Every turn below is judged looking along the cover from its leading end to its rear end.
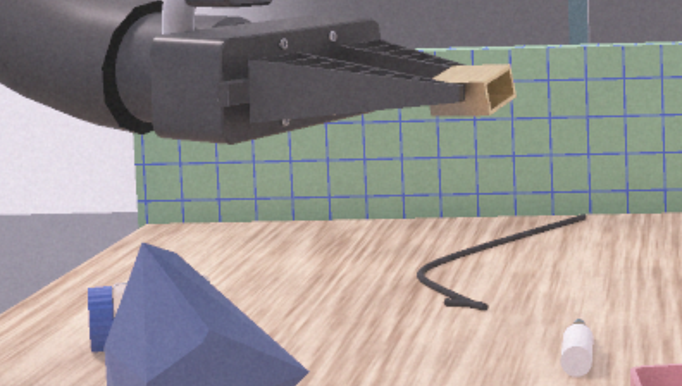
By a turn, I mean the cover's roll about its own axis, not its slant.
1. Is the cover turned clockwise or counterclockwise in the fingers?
Counterclockwise
